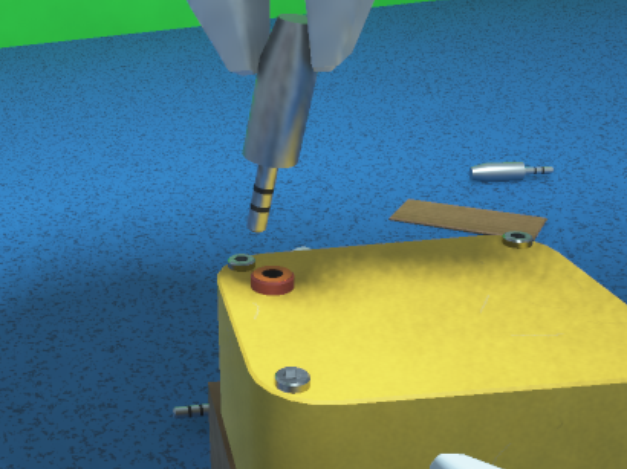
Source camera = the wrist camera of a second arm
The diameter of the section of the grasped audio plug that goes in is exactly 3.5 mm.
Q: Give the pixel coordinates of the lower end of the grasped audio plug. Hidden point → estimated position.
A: (255,229)
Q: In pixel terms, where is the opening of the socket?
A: (272,273)
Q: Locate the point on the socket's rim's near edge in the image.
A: (272,278)
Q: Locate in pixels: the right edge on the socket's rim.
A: (283,273)
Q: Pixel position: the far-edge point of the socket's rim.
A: (272,269)
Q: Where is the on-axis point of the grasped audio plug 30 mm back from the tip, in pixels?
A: (288,65)
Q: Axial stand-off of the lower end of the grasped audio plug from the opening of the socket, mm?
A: 8.6 mm
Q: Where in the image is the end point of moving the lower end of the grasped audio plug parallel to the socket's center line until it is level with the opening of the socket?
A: (256,273)
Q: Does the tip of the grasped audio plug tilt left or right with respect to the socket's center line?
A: left
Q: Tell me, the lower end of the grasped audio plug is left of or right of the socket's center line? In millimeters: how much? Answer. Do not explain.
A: left, 2.9 mm
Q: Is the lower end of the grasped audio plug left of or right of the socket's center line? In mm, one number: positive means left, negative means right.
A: 2.9
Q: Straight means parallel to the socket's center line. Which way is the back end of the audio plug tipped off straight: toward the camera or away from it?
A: The back end is tipped toward the camera.
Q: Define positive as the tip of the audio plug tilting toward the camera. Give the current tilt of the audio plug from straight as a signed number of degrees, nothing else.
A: -4
